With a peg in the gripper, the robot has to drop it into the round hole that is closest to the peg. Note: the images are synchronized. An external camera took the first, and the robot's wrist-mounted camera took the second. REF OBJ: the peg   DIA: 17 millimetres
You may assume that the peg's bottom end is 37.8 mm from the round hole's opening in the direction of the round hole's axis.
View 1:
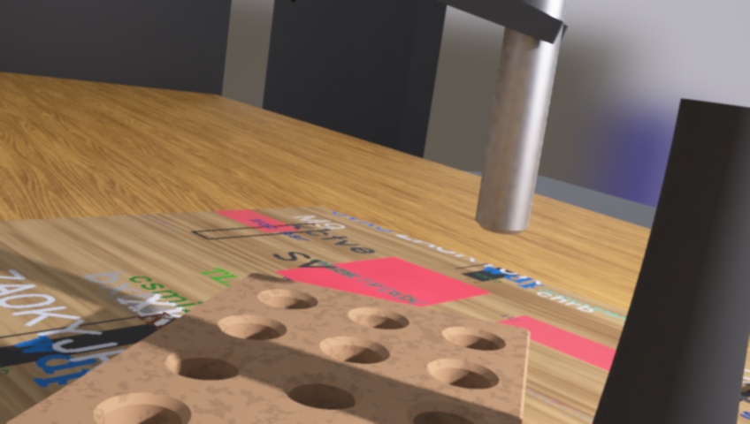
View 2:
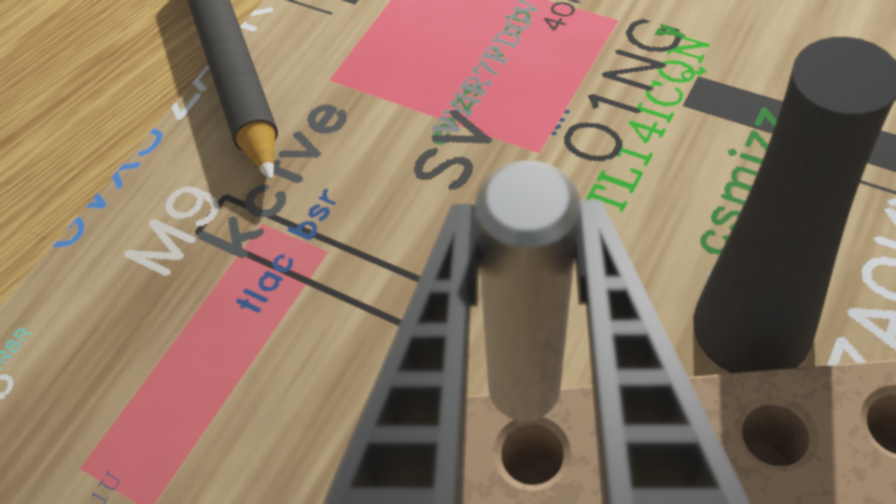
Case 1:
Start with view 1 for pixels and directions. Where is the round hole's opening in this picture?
[473, 338]
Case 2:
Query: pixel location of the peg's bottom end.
[500, 228]
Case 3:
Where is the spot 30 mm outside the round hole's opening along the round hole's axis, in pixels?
[489, 251]
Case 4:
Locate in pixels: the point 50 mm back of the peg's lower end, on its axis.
[526, 72]
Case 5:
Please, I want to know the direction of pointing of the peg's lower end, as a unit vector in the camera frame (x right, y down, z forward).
[-0.12, 0.96, 0.24]
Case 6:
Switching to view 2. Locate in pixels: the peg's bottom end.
[524, 389]
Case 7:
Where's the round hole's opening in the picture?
[531, 451]
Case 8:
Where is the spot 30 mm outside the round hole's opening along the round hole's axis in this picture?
[526, 411]
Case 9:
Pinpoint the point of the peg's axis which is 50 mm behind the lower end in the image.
[525, 288]
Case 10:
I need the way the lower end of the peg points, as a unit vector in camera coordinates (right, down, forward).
[0.07, 0.52, 0.85]
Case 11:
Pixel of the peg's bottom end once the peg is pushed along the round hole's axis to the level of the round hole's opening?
[531, 443]
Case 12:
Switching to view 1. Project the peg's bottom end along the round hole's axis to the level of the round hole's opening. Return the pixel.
[480, 339]
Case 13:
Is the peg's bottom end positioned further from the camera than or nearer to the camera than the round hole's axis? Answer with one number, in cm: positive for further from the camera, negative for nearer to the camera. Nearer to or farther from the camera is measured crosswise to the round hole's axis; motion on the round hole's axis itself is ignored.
0.0
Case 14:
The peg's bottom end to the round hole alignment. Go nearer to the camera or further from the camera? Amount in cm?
0.0 cm
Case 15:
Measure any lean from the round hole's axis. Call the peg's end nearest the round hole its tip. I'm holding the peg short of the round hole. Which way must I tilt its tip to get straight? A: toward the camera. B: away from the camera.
A
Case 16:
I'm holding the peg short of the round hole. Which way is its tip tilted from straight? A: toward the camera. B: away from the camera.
B
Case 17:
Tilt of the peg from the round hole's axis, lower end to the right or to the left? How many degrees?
Right, 1 deg
